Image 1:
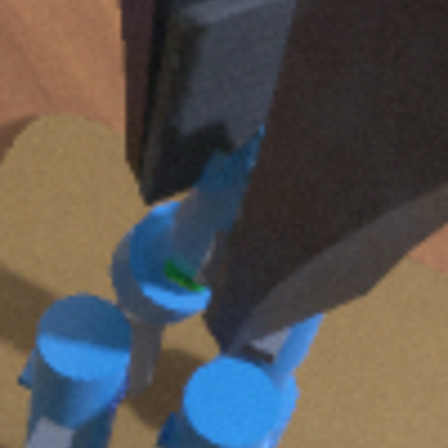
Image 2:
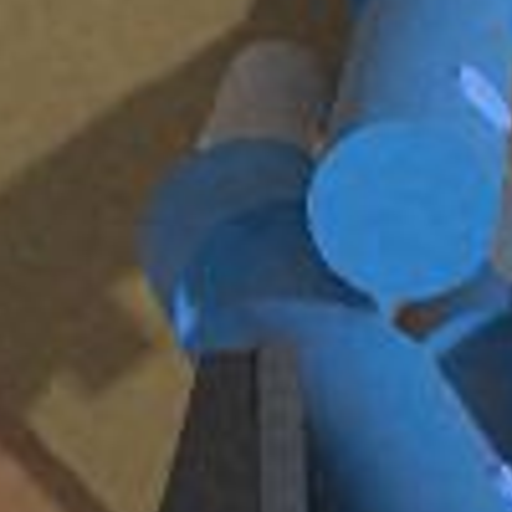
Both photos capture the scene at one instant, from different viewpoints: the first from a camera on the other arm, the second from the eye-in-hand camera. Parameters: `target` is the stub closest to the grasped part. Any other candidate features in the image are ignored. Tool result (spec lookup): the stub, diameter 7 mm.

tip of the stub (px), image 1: (144, 298)
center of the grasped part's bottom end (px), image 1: (161, 273)
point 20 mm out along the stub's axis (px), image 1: (163, 216)
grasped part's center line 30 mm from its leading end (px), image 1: (229, 220)
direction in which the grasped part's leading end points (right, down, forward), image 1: [-0.16, 0.08, 0.98]
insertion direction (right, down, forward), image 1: [-0.05, 0.38, 0.92]
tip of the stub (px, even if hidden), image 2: (238, 198)
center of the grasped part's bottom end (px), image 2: (244, 237)
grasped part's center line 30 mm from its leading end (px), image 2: (373, 445)
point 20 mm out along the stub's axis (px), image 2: (196, 318)
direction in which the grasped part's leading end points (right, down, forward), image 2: [-0.20, -0.31, 0.93]
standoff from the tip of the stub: 8.4 mm
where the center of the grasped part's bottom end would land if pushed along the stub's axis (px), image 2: (260, 189)
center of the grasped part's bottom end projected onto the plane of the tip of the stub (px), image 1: (153, 305)
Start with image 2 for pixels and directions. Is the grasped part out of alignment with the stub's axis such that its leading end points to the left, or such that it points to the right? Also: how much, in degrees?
left, 18°
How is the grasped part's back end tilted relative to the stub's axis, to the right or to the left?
right
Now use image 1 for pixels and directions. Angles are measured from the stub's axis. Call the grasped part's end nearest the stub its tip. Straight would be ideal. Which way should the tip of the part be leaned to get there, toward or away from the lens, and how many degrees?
Toward the lens, 16°
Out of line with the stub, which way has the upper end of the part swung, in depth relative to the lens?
Toward the lens
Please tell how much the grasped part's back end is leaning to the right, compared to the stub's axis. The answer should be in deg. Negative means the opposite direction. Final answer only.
10
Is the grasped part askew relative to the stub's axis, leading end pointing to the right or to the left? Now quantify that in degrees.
left, 10°
